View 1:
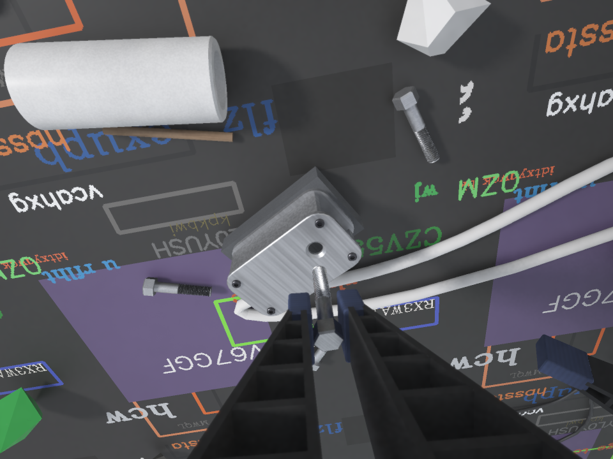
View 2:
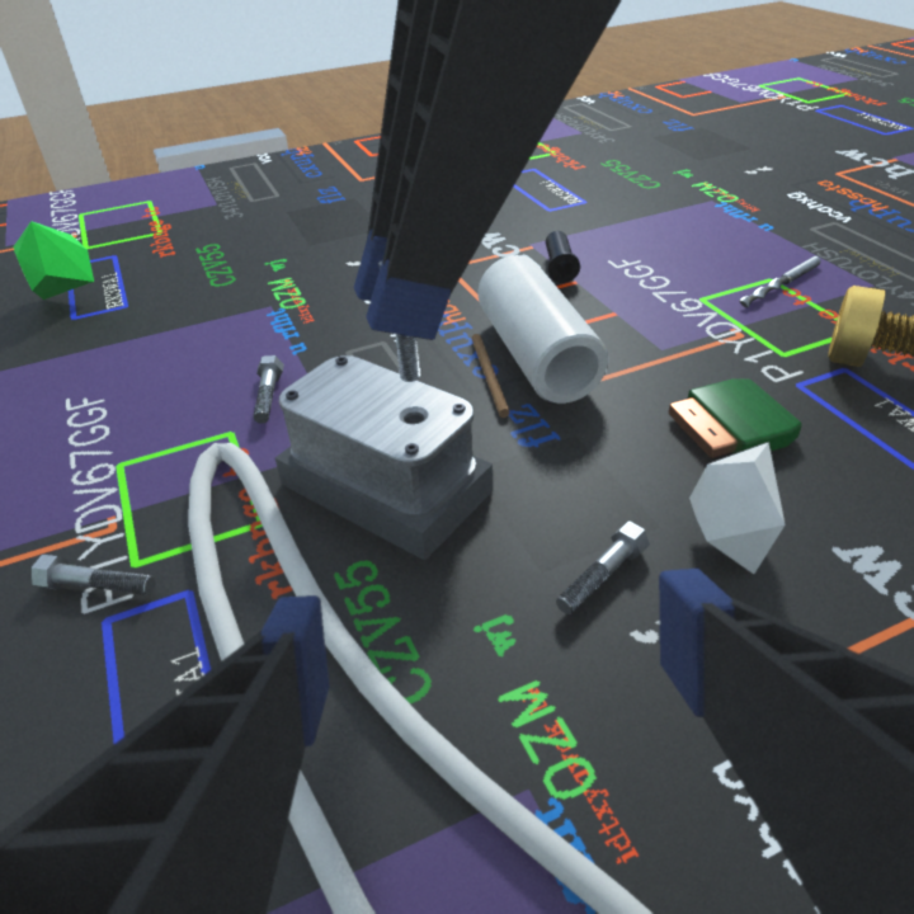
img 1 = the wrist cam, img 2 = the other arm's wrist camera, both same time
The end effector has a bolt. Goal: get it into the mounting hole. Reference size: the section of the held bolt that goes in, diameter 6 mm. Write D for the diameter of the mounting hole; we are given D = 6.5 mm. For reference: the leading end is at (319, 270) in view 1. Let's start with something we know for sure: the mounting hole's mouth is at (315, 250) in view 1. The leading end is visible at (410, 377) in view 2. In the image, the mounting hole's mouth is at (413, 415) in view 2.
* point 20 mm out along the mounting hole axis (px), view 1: (319, 279)
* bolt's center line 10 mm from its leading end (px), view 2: (407, 347)
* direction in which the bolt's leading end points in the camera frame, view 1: [-0.05, -0.54, 0.84]
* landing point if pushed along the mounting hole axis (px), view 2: (413, 415)

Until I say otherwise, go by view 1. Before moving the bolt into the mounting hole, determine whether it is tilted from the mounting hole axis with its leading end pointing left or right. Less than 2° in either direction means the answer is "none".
none
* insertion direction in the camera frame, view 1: [-0.06, -0.54, 0.84]
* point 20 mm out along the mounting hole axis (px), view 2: (408, 360)
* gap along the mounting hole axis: 14.3 mm
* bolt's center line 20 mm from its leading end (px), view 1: (323, 305)
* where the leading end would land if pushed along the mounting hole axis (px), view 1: (316, 250)
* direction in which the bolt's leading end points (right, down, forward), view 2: [0.04, 0.76, 0.65]
